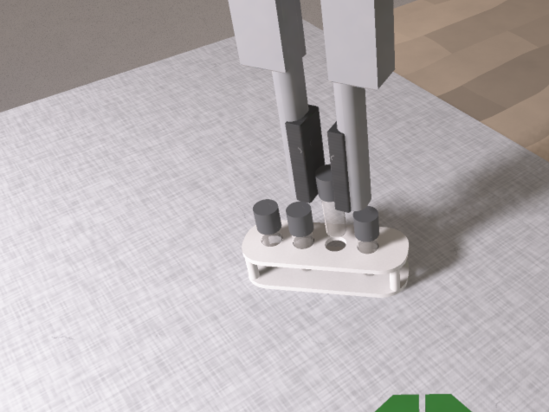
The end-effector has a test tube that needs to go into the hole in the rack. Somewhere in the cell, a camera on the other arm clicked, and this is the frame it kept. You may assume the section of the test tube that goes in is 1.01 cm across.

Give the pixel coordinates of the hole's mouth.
(335, 243)

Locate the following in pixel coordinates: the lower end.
(336, 231)

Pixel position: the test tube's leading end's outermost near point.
(337, 237)

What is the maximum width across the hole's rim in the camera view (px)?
22 px

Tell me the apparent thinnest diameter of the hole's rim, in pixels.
15 px

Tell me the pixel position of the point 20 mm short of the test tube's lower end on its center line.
(332, 201)

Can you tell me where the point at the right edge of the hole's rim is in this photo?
(346, 242)

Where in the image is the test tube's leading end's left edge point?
(327, 232)

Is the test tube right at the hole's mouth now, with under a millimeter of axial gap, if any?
No

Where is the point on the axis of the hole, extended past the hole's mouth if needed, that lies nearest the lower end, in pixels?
(334, 234)

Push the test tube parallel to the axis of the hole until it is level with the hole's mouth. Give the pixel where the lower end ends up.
(337, 240)

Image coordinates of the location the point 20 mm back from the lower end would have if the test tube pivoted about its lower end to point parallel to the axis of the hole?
(333, 200)

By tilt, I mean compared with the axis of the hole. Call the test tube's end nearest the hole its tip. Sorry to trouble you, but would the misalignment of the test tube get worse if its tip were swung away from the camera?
Yes

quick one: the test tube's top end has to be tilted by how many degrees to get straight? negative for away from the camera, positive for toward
-2°

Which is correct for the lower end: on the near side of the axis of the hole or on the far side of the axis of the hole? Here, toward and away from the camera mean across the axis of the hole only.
Far side

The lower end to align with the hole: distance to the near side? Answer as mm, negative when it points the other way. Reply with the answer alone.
+2

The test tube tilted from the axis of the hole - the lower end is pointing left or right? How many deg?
Right, 1°

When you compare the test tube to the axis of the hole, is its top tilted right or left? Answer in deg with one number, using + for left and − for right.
+1
